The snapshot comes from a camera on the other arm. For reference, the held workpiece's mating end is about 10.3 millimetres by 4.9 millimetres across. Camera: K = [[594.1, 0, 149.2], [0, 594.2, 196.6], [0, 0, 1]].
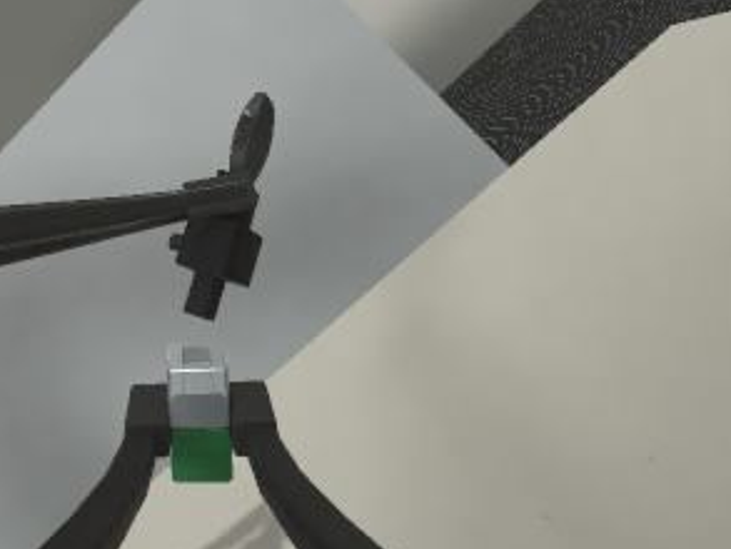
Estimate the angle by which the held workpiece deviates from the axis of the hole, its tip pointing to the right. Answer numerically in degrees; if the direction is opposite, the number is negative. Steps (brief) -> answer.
Tip at (199, 317)
50 mm back along its center line: (255, 133)
If it were straight, that would be at (190, 117)
The difference has a component of 66.8 px to the right
At about 3.95 px/mm, that's 66.8 / 3.95 = 16.9 mm
Its tail end leans asin(16.9 / 50) = 20° that way, so its tip points to the left
So: -20

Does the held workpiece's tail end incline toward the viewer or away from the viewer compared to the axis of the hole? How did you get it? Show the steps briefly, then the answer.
If it were straight, the held workpiece would be seen about 75° from end-on
It's seen about 89° from end-on
Its tail end leans 89 - 75 = 14° away from the viewer, so its tip points toward the viewer
So: Away

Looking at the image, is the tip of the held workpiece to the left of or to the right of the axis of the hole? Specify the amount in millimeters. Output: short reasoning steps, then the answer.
Tip at (199, 317), hole at (196, 354)
Gap along the axis ≈ 2.4 mm
Pushed straight in, it lands at (200, 326)
Its miss has a component of 5.0 px to the right
Scale that way ≈ 4.29 px/mm
Offset = 5.0 / 4.29 = 1.2 mm
So: Right, 1.2 mm

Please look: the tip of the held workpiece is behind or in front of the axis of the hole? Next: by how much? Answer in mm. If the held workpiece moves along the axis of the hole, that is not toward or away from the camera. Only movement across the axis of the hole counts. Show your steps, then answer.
Tip at (199, 317), hole at (196, 354)
Gap along the axis ≈ 2.4 mm
Pushed straight in, it lands at (200, 326)
Its miss has a component of 27.6 px away from the viewer
Scale that way ≈ 1.31 px/mm
Offset = 27.6 / 1.31 = 21.1 mm
So: Behind, 21.1 mm

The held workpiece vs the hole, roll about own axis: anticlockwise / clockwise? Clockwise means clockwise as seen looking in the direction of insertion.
Clockwise
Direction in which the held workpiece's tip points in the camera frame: [-0.30, 0.94, -0.15]
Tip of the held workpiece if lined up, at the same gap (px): (195, 343)
